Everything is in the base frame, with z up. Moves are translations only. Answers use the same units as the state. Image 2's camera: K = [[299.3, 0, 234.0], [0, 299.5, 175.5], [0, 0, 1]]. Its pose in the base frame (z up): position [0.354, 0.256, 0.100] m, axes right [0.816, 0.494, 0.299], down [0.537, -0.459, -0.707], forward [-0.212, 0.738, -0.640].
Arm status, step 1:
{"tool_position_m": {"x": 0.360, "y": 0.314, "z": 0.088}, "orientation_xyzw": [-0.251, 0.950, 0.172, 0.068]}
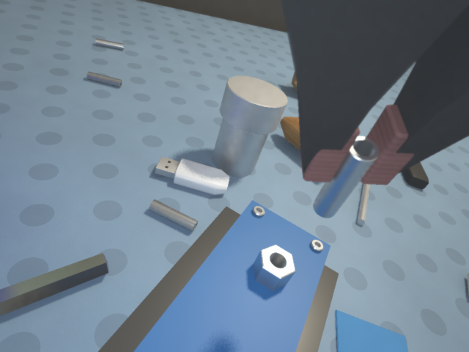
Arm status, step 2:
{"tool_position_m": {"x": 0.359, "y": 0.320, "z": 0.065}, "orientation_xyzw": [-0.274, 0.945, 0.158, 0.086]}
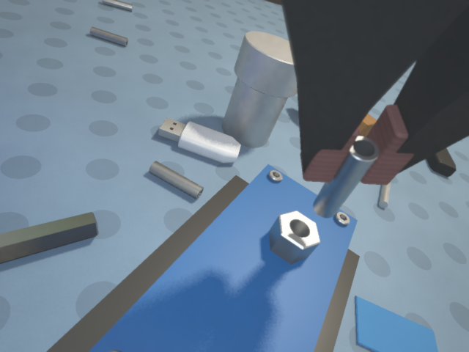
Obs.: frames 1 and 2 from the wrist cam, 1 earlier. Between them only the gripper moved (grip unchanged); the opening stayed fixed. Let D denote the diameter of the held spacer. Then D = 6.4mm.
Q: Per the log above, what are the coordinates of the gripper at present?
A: {"x": 0.359, "y": 0.320, "z": 0.065}
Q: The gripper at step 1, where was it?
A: {"x": 0.360, "y": 0.314, "z": 0.088}
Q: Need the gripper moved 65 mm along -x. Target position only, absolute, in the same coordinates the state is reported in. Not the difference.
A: {"x": 0.294, "y": 0.320, "z": 0.065}
